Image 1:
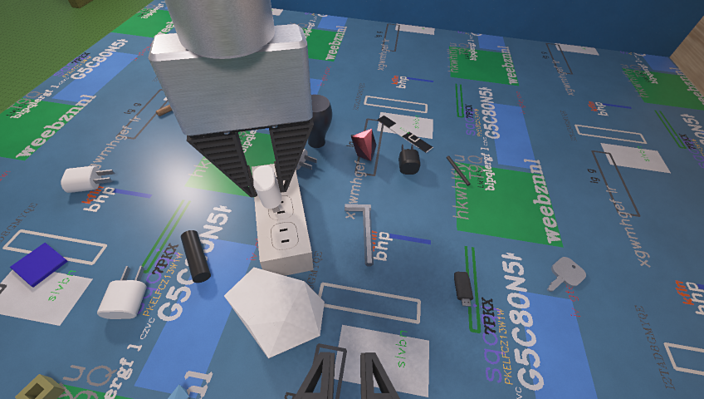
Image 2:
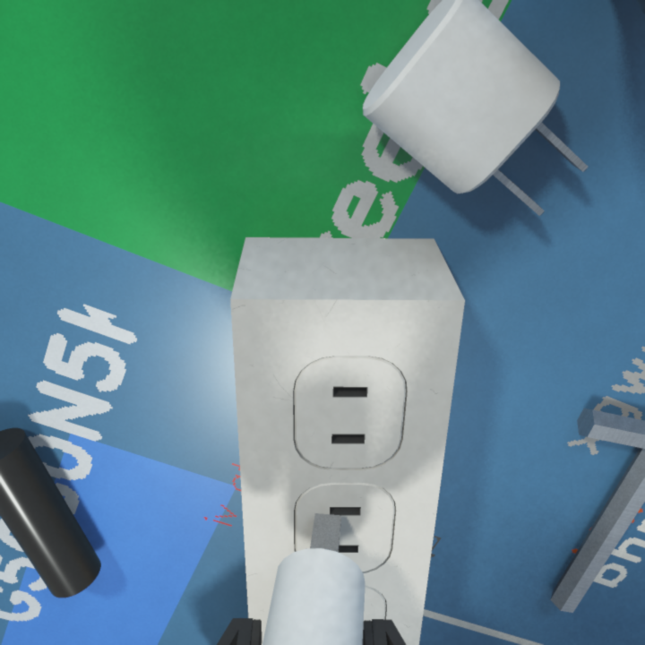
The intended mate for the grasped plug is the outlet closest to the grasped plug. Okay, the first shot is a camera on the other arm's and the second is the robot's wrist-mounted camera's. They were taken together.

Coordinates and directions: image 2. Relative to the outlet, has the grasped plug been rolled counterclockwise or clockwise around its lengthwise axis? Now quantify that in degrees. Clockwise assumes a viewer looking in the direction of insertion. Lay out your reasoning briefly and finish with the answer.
Across its tip, its midline runs from (315, 533) to (340, 535)
Matched to the outlet, that would run from (315, 533) to (340, 535)
So it's rolled about 0°
Answer: 0°
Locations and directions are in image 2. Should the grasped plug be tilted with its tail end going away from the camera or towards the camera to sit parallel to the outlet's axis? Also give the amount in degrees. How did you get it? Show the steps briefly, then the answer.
If it were straight, the grasped plug would be seen about 46° from end-on
It's seen about 47° from end-on
Its tail end leans 47 - 46 = 1° away from the camera, so its tip points towards the camera
Answer: towards, 1°
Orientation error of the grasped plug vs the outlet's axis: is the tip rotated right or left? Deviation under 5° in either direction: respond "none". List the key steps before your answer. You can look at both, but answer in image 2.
Tip at (327, 534)
20 mm back along its center line: (319, 604)
If it were straight, that would be at (330, 604)
The difference has a component of 11.0 px left
At about 4.62 px/mm, that's 11.0 / 4.62 = 2.4 mm
Its tail end leans asin(2.4 / 20) = 7° that way, so its tip points right
Answer: right
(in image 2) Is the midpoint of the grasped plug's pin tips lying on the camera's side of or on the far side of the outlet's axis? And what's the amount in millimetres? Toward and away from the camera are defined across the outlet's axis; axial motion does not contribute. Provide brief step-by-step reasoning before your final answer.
Image 2: tip at (327, 534), outlet at (344, 530)
Image 1: tip at (276, 206), outlet at (280, 207)
Let g be the gap along the axis, d the offset away from image 2's camera, and s the offset to the right in image 2
s ≈ -4.1 mm
In image 2 it looks 0.8 mm out along the axis: 0.72 g + 0.7 d + 0.01 s = 0.8
In image 1 it looks 1.2 mm out along the axis: 0.62 g - 0.78 d + 0.02 s = 1.2
Solving: g = 1.6 mm, d = -0.4 mm
Answer: camera's side, 0.4 mm
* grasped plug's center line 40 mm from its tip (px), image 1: (265, 181)
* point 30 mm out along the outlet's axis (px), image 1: (276, 187)
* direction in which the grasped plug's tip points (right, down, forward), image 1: [0.07, 0.60, 0.80]
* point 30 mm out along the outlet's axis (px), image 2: (351, 640)
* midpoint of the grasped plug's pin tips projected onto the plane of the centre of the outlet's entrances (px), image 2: (327, 530)
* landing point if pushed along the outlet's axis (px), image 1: (276, 207)
